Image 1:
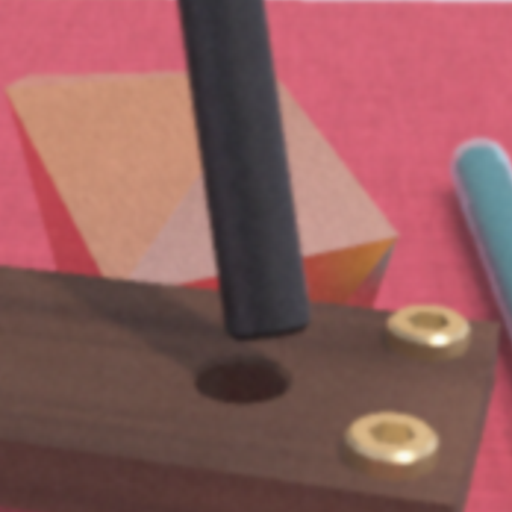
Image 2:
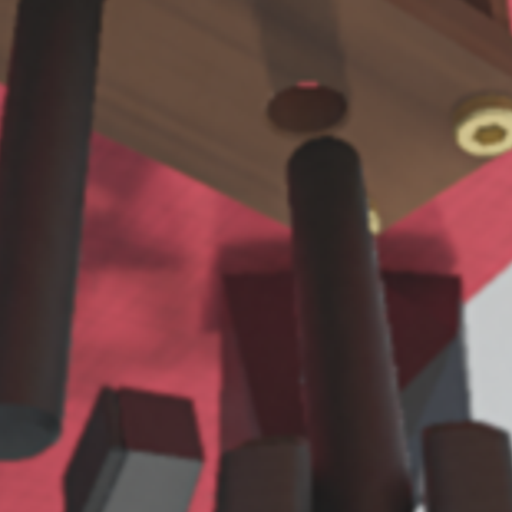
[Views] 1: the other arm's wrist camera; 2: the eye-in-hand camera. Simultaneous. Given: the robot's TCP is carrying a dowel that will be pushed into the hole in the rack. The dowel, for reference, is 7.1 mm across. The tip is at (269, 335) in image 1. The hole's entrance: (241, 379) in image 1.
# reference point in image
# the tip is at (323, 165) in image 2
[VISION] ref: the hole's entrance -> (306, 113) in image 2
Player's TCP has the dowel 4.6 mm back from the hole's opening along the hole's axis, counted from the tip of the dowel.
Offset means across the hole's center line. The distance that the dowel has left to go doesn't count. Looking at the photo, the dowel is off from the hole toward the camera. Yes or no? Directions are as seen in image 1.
Yes

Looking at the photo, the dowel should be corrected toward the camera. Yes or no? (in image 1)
No

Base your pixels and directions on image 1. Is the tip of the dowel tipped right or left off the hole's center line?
Right

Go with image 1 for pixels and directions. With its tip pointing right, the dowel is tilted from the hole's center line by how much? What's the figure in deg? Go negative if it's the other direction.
+9

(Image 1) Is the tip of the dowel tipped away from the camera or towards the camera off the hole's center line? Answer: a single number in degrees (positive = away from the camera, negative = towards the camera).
-20

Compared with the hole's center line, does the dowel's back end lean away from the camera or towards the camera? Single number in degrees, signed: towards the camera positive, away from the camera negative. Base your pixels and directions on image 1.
-20
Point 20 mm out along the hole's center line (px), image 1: (244, 151)
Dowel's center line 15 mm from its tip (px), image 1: (242, 151)
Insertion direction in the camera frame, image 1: [0.02, 0.92, 0.39]
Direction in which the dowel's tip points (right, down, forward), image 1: [0.15, 0.99, 0.04]
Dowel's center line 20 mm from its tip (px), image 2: (339, 299)
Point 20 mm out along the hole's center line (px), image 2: (311, 303)
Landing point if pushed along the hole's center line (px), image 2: (322, 125)
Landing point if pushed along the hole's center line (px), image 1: (268, 384)

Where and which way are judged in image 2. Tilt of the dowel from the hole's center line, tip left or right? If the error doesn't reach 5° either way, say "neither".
neither
